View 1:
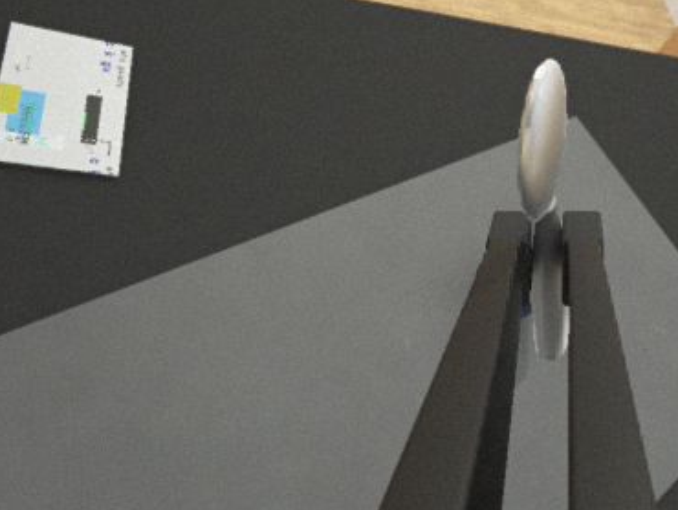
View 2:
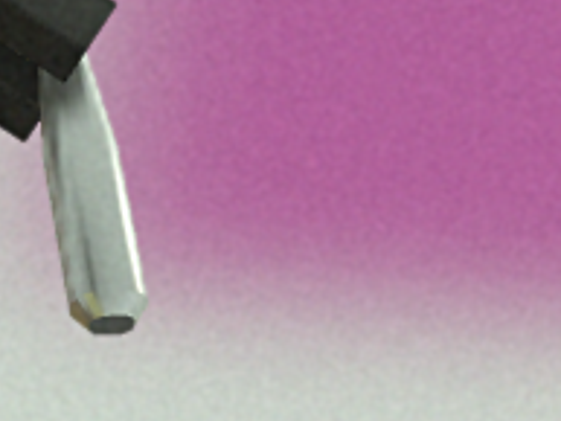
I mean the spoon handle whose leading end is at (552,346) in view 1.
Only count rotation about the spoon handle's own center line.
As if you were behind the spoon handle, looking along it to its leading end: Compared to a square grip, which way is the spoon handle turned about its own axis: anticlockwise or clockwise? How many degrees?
clockwise, 17°

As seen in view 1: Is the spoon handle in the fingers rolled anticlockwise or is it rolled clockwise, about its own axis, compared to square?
clockwise

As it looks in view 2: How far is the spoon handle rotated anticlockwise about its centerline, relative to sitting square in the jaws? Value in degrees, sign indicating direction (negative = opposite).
17
